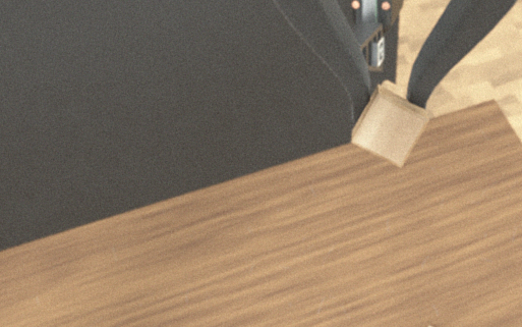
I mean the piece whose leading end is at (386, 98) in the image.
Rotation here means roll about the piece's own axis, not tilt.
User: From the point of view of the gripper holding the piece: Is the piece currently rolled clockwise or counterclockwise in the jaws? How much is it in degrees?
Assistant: 28° clockwise
